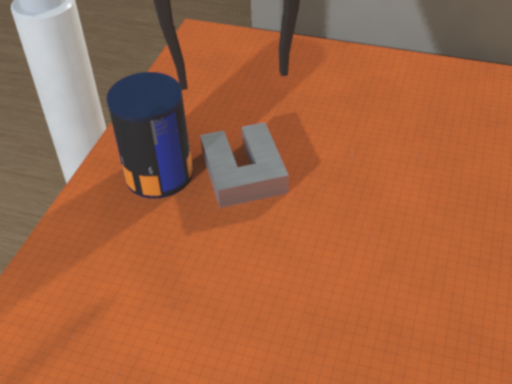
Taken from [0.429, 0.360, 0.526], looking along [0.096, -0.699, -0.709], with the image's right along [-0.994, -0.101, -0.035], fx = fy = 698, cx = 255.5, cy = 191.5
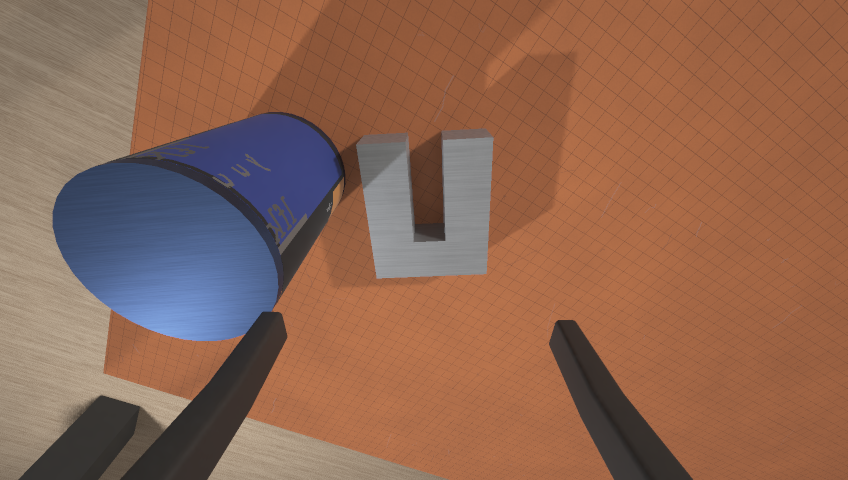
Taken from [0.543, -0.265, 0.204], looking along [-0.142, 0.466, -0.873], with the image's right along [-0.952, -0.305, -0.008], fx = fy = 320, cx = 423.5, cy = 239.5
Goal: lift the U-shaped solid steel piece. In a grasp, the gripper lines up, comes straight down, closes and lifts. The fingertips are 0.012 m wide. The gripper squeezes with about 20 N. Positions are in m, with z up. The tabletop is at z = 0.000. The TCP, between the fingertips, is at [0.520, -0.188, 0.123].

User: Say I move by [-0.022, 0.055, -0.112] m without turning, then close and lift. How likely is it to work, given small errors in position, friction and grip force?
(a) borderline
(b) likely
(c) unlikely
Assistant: c

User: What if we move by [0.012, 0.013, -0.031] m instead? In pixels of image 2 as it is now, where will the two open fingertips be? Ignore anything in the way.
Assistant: [281, 289] and [489, 295]

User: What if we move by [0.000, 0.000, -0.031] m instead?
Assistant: [313, 273] and [527, 279]

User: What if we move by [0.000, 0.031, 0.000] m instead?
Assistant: [276, 383] and [512, 389]

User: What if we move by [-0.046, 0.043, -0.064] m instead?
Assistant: [397, 316] and [549, 320]

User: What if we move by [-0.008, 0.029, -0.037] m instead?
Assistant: [324, 315] and [510, 321]

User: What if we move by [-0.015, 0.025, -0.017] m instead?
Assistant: [330, 345] and [541, 351]

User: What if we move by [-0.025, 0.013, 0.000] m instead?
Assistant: [351, 366] and [596, 372]

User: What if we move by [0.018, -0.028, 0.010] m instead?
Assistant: [209, 262] and [554, 272]
